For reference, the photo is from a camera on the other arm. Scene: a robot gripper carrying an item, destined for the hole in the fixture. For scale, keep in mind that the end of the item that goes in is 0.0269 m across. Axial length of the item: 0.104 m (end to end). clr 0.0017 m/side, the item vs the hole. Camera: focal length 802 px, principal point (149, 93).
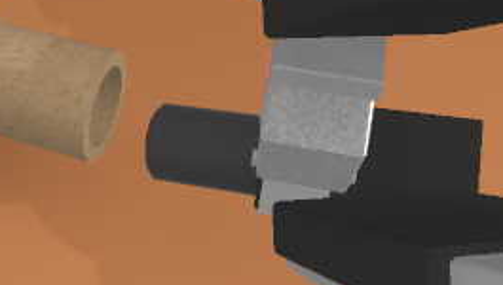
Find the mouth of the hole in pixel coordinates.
(106, 106)
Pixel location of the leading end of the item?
(156, 140)
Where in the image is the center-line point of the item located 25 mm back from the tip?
(225, 150)
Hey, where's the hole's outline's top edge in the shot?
(117, 66)
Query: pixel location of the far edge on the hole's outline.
(117, 110)
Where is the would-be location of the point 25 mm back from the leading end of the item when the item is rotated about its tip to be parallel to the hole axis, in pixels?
(225, 159)
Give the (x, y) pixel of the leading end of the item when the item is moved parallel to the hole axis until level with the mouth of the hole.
(97, 124)
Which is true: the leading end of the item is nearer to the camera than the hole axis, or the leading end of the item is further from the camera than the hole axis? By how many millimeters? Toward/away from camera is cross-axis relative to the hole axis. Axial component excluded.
Can't tell exactly from this view: somewhere between 6.0 mm nearer and 5.0 mm further. I'd look again from closer, or from another side.
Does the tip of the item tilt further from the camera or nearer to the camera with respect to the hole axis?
further
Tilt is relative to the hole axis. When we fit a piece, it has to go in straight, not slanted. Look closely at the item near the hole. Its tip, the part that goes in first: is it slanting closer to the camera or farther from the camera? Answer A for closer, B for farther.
B
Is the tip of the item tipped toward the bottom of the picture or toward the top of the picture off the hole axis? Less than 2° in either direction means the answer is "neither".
down
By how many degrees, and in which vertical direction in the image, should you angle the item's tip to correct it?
7° up
